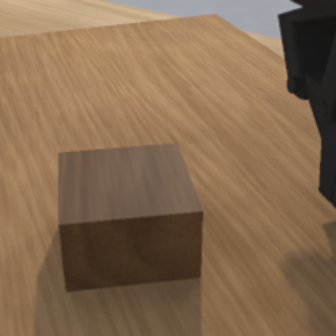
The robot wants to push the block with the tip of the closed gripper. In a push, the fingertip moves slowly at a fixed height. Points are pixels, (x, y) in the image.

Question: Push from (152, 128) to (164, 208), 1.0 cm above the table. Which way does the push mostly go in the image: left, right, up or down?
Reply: down

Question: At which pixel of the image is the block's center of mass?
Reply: (125, 211)

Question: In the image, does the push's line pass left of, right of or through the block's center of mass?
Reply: Right of it

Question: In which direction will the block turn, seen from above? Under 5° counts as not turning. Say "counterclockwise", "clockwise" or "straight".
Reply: clockwise
